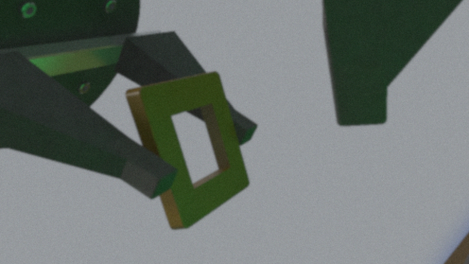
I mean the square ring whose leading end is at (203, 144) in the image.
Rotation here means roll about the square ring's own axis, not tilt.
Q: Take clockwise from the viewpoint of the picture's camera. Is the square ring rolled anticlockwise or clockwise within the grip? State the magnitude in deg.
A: Clockwise, 2 degrees
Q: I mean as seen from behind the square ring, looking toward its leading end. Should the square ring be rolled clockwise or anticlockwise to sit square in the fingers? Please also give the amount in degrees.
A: Clockwise, 2 degrees
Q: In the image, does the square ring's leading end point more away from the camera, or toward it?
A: Toward
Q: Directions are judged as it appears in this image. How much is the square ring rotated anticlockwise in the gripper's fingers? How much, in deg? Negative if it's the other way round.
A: -2
